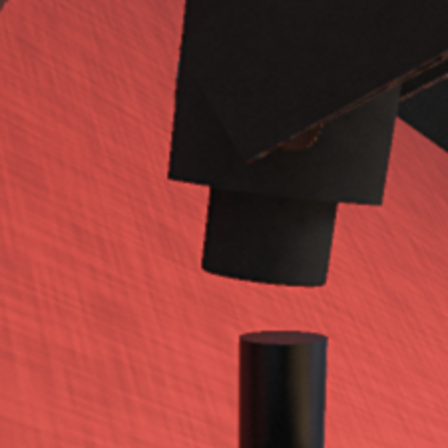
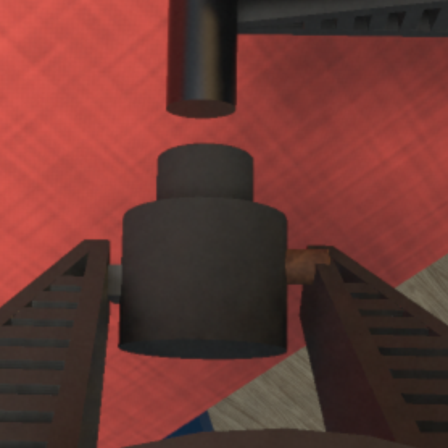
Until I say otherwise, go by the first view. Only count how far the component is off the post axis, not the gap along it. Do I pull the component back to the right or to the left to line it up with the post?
right
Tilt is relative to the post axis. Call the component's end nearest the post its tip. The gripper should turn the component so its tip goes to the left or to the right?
So the tip goes to the right.
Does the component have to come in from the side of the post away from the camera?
No
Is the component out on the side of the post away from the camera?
No
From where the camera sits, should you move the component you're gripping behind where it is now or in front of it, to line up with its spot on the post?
Behind
